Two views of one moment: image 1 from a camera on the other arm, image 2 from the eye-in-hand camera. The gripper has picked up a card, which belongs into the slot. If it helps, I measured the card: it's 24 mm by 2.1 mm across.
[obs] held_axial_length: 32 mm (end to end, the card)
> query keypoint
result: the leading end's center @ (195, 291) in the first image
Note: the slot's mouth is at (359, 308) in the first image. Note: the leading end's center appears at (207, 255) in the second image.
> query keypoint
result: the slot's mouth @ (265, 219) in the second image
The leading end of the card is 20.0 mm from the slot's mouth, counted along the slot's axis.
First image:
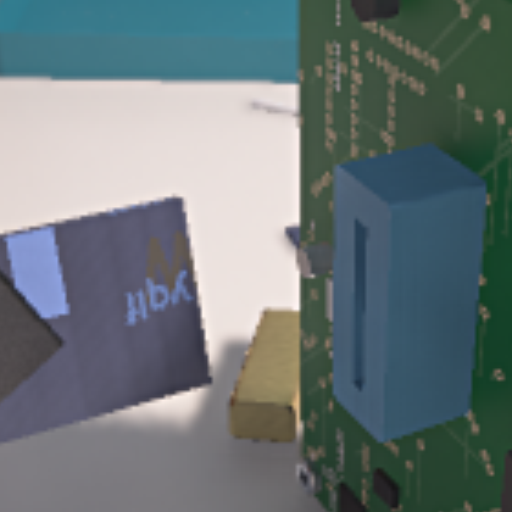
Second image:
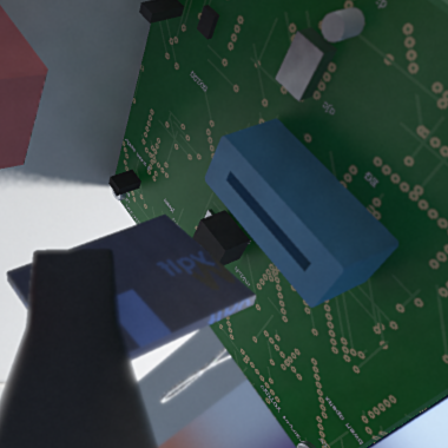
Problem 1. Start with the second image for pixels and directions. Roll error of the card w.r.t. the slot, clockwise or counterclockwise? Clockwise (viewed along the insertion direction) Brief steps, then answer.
Across its leading end, its midline runs from (165, 218) to (255, 299)
Matched to the slot, that would run from (168, 205) to (250, 311)
So it's rolled about 15° counterclockwise
=> counterclockwise
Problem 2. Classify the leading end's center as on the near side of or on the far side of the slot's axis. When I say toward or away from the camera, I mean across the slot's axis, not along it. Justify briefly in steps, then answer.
The second image: leading end at (207, 255), slot at (265, 219)
The first image: leading end at (195, 291), slot at (359, 308)
Let g be the gap along the axis, d the offset away from the second image's camera, and s the offset downward in the second image
s ≈ 2.0 mm
In the second image it looks 11.2 mm out along the axis: 0.79 g + 0.61 d - 0.01 s = 11.2
In the first image it looks 18.8 mm out along the axis: 0.9 g - 0.21 d - 0.38 s = 18.8
Solving: g = 20.0 mm, d = -7.5 mm
=> near side
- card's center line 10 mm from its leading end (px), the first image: (118, 310)
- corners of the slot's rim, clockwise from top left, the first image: (355, 218), (366, 227), (362, 392), (352, 382)
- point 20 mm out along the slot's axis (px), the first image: (217, 348)
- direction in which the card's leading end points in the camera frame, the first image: [0.87, -0.25, 0.42]
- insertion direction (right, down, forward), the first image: [0.86, -0.27, 0.43]
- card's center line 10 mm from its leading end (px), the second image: (158, 275)
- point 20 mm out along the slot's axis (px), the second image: (181, 253)
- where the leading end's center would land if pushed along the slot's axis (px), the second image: (294, 219)
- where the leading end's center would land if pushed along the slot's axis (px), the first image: (337, 254)
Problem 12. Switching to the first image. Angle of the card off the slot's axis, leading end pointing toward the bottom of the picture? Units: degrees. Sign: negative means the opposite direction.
+1
